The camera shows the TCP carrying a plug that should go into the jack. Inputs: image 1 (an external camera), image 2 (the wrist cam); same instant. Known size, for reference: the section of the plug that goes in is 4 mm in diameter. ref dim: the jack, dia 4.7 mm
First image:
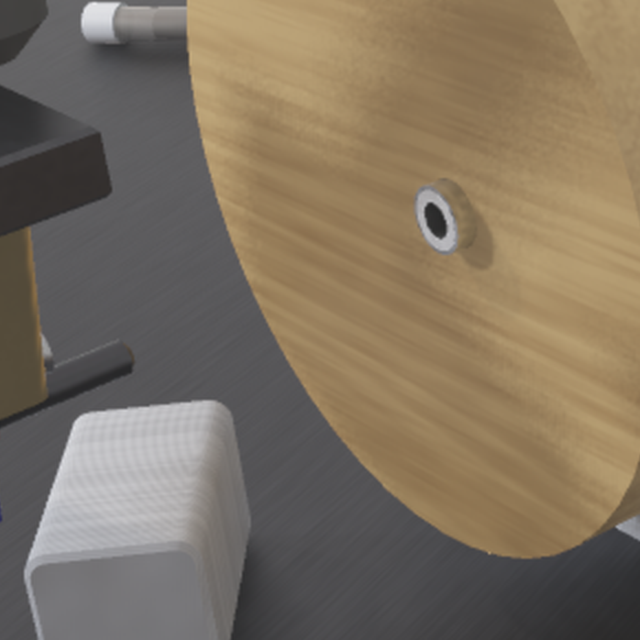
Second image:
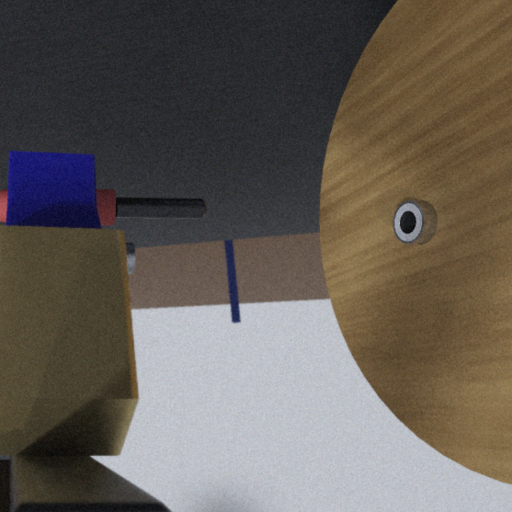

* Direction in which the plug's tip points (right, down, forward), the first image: [0.76, -0.34, 0.55]
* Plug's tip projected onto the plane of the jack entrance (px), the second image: [407, 214]
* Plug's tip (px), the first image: [127, 355]
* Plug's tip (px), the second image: [204, 208]
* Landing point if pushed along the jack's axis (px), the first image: [436, 232]
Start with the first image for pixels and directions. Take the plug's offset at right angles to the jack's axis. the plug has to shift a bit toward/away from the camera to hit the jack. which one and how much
toward, 1 mm
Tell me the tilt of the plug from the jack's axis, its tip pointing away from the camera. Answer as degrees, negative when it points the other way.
1.7
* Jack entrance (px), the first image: [435, 220]
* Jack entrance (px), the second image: [407, 222]
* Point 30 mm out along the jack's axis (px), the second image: [263, 218]
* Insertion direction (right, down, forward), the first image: [0.78, -0.33, 0.53]
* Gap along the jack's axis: 42 mm
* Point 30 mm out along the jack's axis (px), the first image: [220, 305]
